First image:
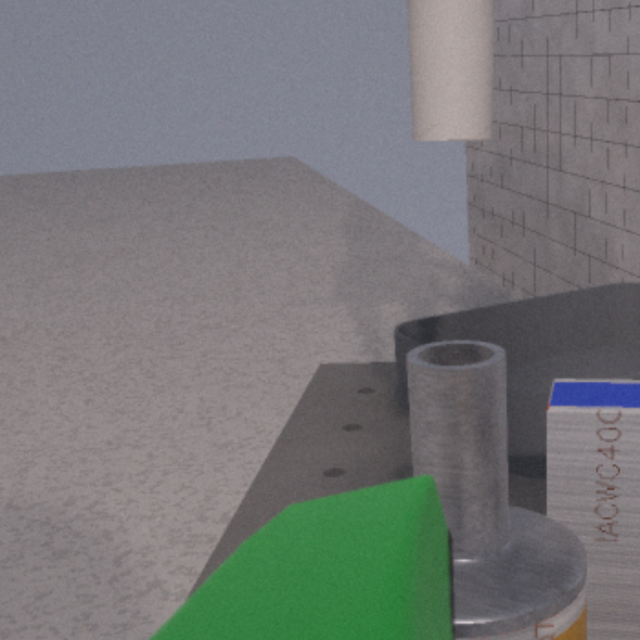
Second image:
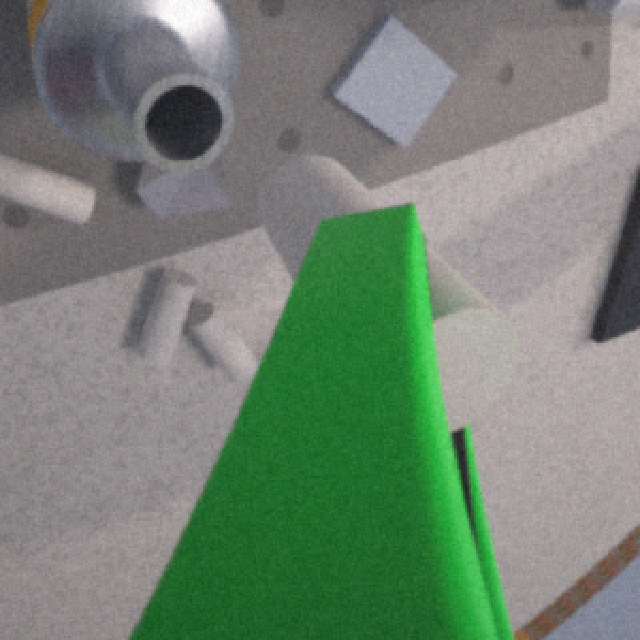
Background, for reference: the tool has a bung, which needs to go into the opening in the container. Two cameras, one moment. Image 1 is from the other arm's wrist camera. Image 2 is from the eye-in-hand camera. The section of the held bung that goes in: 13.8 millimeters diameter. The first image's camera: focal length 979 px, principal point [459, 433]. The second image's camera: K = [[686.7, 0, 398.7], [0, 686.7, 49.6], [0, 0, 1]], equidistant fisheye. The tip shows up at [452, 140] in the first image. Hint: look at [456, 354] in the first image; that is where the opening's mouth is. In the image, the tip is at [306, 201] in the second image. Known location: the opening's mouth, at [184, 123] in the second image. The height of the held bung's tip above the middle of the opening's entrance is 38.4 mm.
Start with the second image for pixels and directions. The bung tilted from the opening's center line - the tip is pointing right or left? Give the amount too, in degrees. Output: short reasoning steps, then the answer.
Tip at [306, 201]
30 mm back along its center line: [413, 335]
If it were straight, that would be at [439, 329]
The difference has a component of 27.3 px left
At about 9.56 px/mm, that's 27.3 / 9.56 = 2.9 mm
Its rear end leans asin(2.9 / 30) = 6° that way, so its tip points right
Answer: Right, 6 degrees
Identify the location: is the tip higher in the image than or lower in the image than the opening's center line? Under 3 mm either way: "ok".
ok
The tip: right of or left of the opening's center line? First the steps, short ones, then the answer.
Tip at [306, 201], opening at [184, 123]
Gap along the axis ≈ 38.4 mm
Pushed straight in, it lands at [217, 109]
Its miss has a component of 34.4 px right
Scale that way ≈ 5.5 px/mm
Offset = 34.4 / 5.5 = 6.3 mm
Answer: Right
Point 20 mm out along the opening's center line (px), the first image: [452, 245]
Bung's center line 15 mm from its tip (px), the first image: [451, 42]
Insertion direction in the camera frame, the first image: [0.03, 0.93, 0.37]
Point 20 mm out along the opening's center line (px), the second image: [218, 168]
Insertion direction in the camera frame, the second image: [-0.52, -0.24, 0.82]
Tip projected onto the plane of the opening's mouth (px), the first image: [460, 364]
